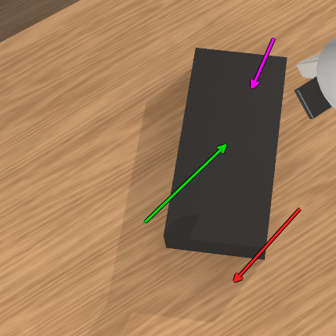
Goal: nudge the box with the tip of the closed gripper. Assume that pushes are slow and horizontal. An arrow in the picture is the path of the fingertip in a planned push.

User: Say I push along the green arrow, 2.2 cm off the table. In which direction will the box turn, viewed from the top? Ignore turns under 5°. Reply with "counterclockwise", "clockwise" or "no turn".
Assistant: counterclockwise
